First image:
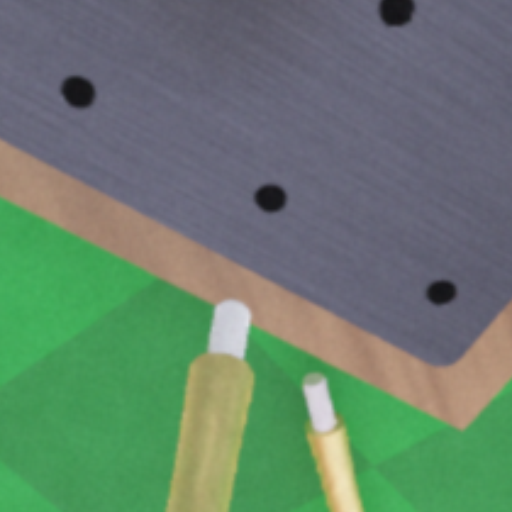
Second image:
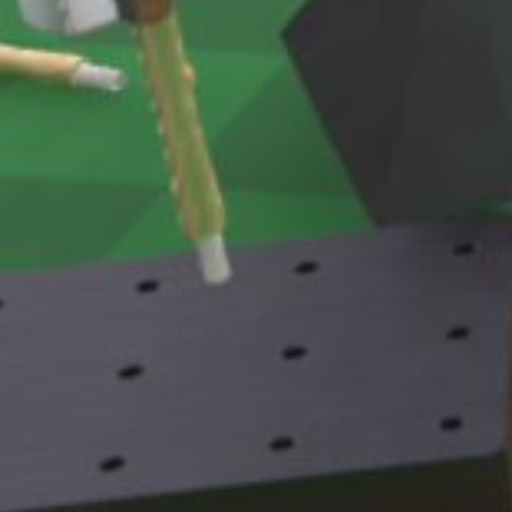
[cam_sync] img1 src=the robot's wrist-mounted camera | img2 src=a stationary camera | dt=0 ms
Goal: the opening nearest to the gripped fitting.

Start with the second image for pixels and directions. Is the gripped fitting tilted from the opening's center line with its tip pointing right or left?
right
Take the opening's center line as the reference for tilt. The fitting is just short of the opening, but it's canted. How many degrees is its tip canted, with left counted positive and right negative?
-2.7°
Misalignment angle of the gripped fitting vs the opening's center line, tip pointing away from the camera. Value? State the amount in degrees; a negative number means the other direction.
7.1
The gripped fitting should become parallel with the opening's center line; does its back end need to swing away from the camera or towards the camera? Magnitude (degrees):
away, 7.1°
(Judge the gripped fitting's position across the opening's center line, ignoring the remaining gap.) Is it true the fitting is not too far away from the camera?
No
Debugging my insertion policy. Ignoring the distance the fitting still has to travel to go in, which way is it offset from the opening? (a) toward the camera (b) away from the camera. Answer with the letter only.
b
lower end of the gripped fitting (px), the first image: x=232, y=313
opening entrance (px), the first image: x=270, y=199
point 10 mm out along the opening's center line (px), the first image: x=269, y=245
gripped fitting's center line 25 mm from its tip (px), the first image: x=201, y=486
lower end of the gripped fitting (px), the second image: x=217, y=276
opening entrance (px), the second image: x=281, y=443
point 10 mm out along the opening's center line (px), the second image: x=270, y=386
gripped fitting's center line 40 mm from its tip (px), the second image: x=161, y=55
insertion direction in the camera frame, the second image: [0.11, 0.91, 0.40]
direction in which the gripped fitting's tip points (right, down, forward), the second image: [0.13, 0.85, 0.52]
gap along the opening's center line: 29.0 mm
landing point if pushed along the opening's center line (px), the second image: x=249, y=442
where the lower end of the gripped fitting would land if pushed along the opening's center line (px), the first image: x=241, y=170
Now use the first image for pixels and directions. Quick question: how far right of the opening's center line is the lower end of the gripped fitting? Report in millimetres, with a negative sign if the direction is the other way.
-3.8
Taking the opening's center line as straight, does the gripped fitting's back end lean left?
yes
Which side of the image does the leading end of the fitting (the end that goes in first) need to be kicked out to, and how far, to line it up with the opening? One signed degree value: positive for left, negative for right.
4.7°
